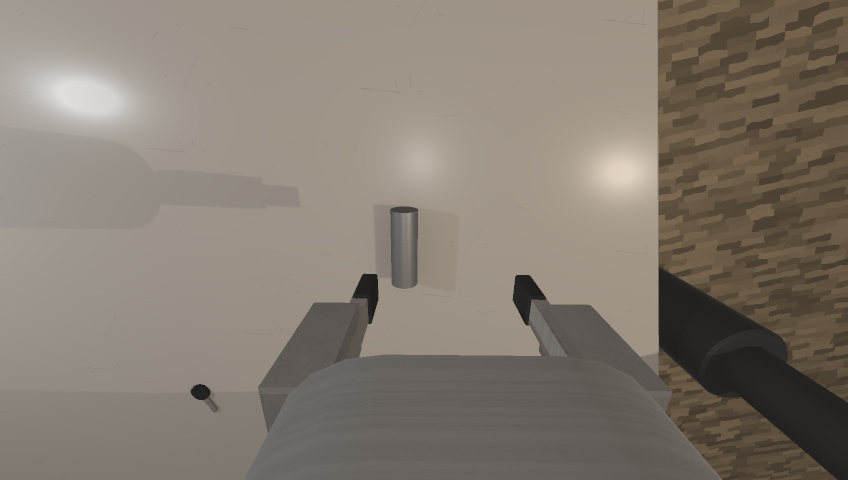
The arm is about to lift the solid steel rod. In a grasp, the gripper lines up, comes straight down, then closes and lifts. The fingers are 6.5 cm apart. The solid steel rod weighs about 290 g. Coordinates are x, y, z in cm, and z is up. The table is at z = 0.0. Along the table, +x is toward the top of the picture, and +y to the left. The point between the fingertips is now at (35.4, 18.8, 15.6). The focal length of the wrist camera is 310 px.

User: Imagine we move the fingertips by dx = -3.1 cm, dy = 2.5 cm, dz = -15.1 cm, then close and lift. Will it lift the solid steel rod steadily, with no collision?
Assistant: Yes

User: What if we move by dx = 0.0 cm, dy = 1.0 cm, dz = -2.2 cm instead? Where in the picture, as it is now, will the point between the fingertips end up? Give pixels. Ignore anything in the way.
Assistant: (425, 268)

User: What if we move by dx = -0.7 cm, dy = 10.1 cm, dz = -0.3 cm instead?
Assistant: (241, 296)
